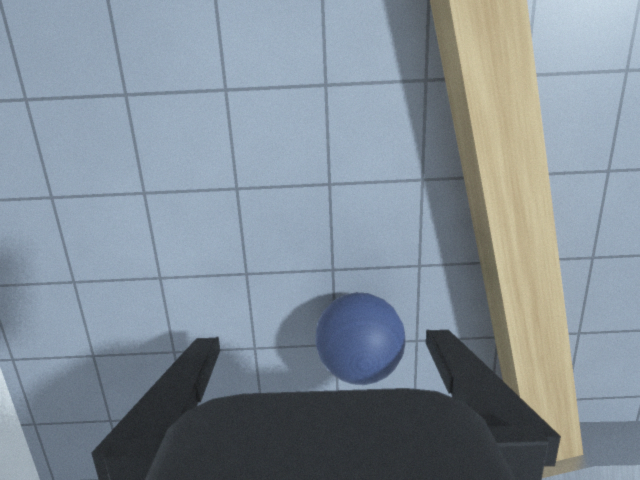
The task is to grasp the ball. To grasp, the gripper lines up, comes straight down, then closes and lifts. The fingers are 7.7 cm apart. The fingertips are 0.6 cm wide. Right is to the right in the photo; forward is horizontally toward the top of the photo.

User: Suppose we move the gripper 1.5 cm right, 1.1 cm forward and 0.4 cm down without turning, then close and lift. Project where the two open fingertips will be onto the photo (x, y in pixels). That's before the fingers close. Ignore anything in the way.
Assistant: (259, 312) and (465, 305)

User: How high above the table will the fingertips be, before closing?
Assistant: 2.2 cm

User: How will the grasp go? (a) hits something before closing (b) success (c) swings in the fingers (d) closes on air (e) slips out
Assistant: e

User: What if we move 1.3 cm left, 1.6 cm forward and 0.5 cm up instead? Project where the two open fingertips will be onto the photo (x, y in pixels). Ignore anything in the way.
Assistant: (174, 312) and (394, 305)

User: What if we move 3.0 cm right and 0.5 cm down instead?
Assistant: (301, 335) and (500, 328)

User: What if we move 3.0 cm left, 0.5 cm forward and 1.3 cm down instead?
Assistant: (150, 314) and (343, 307)

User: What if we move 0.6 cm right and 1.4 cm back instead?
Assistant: (239, 375) and (438, 368)
